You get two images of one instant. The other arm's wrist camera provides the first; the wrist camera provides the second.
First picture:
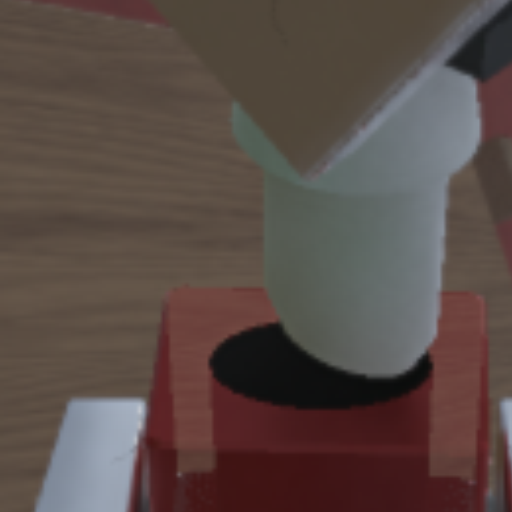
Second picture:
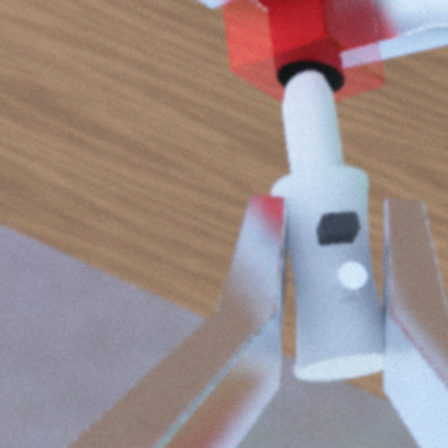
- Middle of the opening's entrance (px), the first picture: (320,363)
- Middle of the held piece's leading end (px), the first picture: (348,336)
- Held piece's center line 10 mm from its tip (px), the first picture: (352,204)
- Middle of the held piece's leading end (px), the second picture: (305,87)
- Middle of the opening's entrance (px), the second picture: (311,78)
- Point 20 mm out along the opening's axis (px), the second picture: (329,205)
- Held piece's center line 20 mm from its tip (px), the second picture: (324,214)
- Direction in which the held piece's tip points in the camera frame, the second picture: [-0.14, -0.94, 0.31]
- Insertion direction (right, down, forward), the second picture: [-0.14, -0.95, 0.28]
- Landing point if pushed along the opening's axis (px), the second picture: (303,75)
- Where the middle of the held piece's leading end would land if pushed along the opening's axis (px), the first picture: (347,360)
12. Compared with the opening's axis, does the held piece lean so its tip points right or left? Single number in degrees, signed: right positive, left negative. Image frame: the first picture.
-1
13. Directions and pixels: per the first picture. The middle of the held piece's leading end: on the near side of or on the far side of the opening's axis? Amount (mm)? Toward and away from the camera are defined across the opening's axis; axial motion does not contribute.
Far side, 0.3 mm
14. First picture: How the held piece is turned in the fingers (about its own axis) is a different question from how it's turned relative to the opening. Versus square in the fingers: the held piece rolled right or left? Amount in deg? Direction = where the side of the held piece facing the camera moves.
Left, 9 deg
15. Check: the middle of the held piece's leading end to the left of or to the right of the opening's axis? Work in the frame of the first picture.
Right
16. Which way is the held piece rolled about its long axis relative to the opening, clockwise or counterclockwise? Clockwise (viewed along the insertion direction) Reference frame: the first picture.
Clockwise
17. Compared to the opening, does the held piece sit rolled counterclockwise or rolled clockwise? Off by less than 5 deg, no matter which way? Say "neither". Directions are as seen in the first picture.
Clockwise
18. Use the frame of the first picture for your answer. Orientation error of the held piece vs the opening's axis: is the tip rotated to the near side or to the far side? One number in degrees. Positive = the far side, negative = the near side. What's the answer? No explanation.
+1
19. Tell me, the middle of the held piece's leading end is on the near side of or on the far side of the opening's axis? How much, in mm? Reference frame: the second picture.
Near side, 1.4 mm
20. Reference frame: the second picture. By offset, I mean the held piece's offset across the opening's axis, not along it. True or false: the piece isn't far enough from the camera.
True
